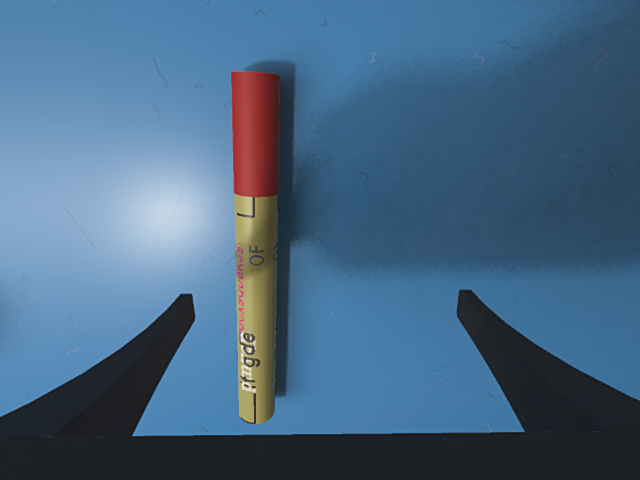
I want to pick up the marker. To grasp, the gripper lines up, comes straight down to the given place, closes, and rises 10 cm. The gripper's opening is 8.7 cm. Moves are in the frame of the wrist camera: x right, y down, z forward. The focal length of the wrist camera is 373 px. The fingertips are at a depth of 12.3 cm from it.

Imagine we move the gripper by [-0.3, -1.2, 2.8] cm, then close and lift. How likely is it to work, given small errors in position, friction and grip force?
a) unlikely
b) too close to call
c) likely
c

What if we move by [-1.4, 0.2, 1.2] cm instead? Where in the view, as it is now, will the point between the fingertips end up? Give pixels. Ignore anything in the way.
[287, 302]

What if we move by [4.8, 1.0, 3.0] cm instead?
[441, 315]

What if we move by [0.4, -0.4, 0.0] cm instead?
[337, 291]

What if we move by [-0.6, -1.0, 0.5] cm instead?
[308, 272]

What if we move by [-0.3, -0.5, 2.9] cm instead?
[318, 279]

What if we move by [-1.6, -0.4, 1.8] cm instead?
[282, 286]
